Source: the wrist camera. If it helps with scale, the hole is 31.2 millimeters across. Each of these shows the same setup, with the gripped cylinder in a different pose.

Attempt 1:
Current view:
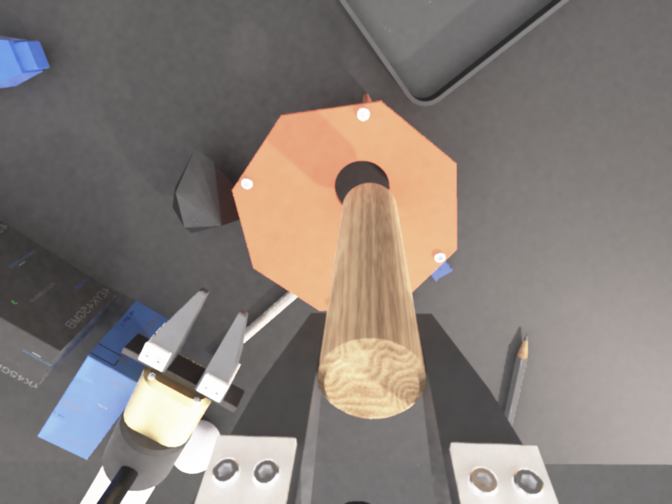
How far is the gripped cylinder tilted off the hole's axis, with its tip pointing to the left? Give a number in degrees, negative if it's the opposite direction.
0
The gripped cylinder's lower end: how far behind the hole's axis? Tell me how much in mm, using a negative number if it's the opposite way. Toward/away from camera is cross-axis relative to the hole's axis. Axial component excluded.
6
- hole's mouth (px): [361, 187]
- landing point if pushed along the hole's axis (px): [369, 198]
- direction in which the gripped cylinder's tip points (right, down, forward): [0.07, -0.47, 0.88]

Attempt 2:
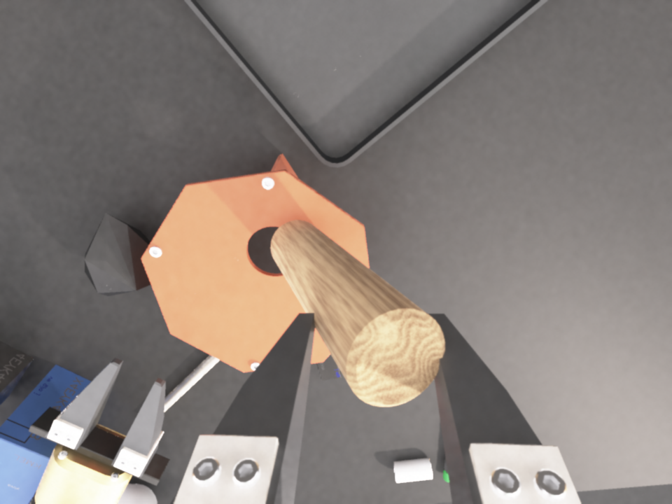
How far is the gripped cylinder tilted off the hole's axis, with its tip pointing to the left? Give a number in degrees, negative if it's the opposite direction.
14
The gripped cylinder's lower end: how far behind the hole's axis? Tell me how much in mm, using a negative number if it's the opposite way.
-9
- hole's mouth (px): [274, 252]
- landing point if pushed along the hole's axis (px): [296, 242]
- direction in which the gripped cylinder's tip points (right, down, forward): [-0.31, -0.26, 0.92]
